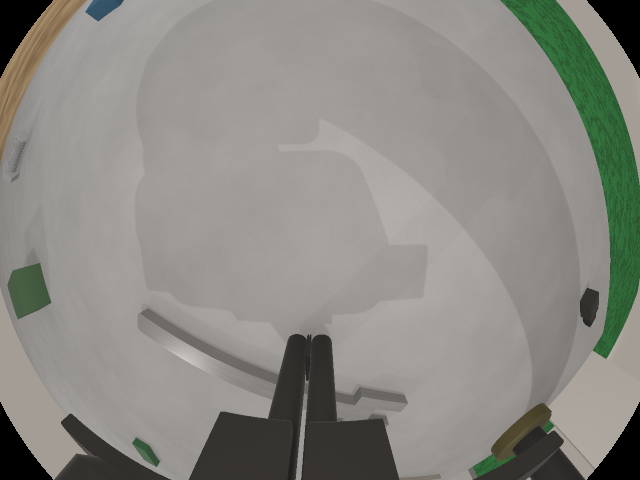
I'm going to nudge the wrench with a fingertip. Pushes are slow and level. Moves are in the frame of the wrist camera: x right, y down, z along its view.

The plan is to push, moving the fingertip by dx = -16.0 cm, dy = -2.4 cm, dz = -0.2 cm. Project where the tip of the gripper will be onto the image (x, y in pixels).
(86, 276)

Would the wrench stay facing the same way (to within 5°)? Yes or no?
Yes

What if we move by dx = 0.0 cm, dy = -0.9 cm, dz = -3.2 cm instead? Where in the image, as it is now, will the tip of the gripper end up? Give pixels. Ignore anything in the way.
(305, 366)

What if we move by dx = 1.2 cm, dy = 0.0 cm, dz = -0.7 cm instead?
(336, 354)
